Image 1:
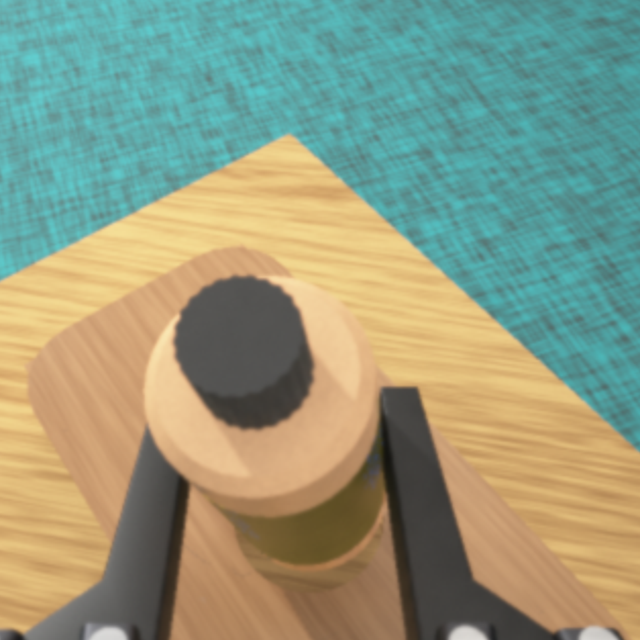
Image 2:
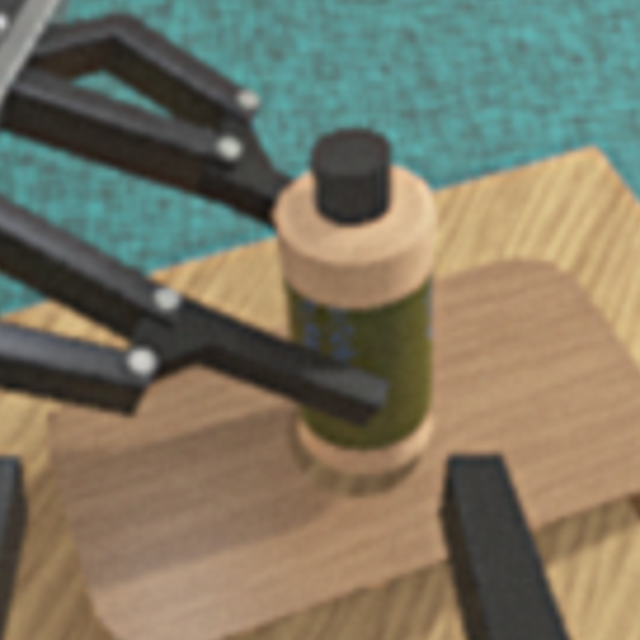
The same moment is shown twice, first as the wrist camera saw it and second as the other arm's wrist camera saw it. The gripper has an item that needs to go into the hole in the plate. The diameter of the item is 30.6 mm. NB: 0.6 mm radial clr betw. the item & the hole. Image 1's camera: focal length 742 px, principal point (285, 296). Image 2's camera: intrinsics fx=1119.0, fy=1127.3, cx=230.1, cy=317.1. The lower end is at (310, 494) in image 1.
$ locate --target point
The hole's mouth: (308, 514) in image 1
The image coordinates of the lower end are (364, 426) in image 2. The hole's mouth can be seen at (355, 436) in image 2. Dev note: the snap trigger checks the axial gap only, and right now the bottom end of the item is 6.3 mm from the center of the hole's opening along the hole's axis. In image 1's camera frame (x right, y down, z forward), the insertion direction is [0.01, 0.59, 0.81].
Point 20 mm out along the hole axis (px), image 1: (309, 476)
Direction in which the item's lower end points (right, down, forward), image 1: [0.14, 0.47, 0.87]
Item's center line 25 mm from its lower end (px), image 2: (361, 352)
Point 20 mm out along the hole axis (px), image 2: (361, 390)
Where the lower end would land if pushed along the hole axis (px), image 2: (362, 440)
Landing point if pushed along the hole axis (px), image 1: (310, 505)
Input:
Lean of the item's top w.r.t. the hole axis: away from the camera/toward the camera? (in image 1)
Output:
Toward
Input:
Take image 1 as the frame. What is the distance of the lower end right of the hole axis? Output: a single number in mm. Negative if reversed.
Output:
0
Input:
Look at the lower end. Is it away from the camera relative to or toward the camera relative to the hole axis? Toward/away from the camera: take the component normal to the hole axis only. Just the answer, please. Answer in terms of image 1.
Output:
Away
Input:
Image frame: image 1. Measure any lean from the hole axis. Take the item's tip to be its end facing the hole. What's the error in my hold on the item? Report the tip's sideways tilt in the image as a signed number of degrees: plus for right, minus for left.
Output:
7°
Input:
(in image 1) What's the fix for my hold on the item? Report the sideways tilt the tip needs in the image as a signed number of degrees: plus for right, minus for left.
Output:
-7°
